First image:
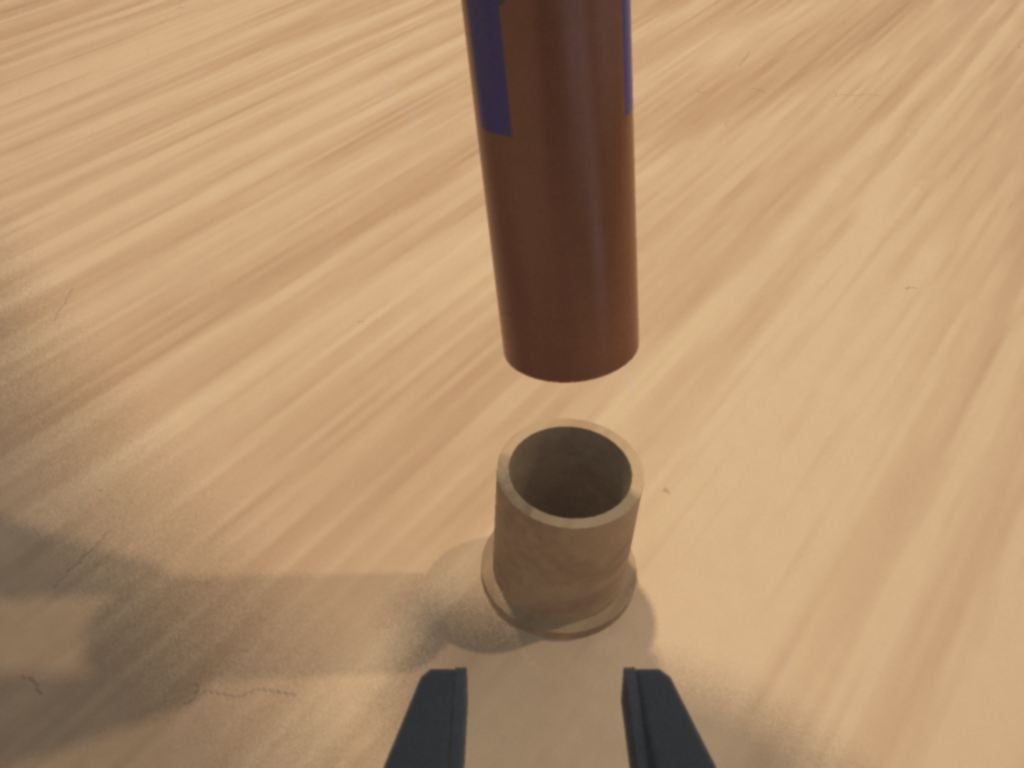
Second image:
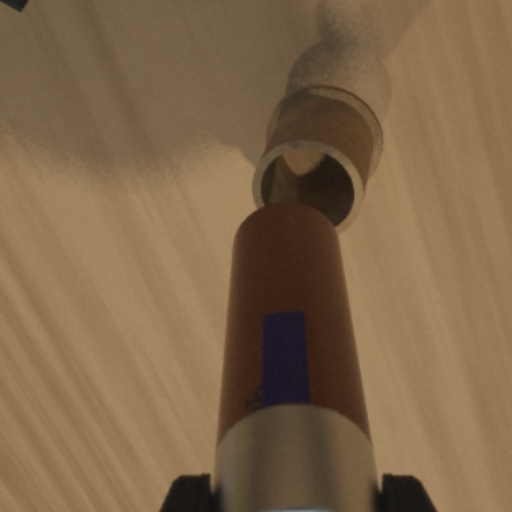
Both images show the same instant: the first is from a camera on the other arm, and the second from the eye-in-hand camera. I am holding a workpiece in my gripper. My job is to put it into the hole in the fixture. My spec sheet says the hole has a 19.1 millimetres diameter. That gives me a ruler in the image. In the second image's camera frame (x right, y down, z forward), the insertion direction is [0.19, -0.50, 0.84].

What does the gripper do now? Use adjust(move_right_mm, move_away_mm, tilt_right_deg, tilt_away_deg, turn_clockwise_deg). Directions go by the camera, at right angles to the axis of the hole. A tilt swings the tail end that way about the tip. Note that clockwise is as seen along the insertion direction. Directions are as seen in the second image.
adjust(0.3, 2.3, -10, 5, 0)

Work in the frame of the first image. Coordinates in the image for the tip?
(570, 346)

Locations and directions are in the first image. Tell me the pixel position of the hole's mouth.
(570, 470)

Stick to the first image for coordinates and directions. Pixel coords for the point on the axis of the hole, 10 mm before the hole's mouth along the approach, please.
(576, 424)

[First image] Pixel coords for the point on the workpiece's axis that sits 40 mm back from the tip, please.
(548, 42)

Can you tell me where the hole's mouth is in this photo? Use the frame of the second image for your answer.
(306, 192)

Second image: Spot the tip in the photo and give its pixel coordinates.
(286, 248)

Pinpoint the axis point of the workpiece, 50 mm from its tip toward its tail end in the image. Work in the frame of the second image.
(294, 463)

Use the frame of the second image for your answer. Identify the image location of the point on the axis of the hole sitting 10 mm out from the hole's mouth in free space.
(298, 216)

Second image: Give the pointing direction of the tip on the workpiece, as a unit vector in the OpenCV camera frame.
[0.00, -0.49, 0.87]

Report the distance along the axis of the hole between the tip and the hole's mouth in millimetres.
25.8 mm

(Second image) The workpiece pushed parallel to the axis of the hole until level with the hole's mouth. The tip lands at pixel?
(309, 182)

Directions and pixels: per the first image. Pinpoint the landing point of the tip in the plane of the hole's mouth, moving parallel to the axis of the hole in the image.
(557, 474)

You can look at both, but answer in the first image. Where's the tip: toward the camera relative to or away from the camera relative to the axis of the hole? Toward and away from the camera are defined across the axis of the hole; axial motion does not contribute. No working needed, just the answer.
Toward

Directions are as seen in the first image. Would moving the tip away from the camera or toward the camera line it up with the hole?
Away

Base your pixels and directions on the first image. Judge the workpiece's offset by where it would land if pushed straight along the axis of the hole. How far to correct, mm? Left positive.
-1.9 mm

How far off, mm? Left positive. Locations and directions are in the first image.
1.9 mm
